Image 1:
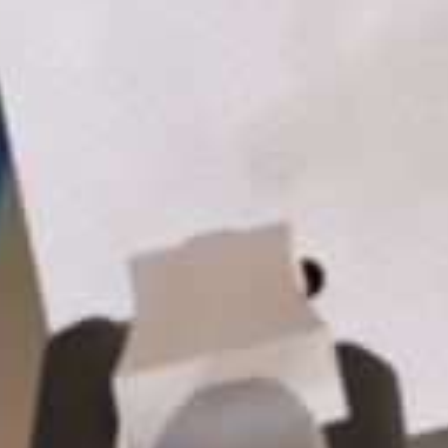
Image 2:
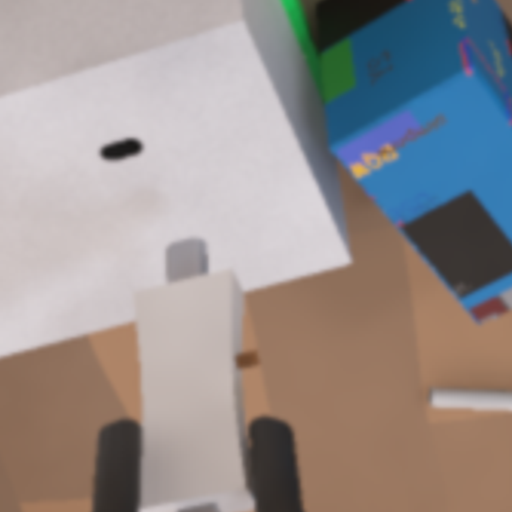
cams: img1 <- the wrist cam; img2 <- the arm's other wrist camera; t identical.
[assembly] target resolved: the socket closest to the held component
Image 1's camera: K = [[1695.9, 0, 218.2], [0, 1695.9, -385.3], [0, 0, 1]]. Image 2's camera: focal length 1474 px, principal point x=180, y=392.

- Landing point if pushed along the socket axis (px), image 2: x=180, y=170
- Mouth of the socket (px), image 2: x=121, y=149
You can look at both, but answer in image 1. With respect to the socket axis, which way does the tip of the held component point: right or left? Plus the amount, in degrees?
1° left
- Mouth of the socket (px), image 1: x=292, y=282
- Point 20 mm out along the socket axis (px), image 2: x=126, y=266
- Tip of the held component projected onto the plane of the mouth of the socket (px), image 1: x=211, y=218
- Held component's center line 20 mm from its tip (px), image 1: x=220, y=312
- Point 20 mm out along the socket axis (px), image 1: x=305, y=341
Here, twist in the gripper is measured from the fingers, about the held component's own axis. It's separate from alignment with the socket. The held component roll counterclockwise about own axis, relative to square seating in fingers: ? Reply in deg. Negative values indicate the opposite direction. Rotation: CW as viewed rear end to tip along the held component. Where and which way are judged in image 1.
18
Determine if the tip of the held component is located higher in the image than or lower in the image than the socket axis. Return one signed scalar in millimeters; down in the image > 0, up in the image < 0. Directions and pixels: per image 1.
-5.6
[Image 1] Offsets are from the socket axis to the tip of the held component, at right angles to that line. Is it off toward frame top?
Yes
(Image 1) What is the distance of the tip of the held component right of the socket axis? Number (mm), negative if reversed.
-7.4
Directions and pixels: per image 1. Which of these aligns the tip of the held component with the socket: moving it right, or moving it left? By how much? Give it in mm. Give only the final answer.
7.4 mm right
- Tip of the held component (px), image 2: x=186, y=246
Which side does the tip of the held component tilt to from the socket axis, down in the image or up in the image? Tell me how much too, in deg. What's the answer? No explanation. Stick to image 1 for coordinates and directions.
0°
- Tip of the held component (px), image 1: x=212, y=250
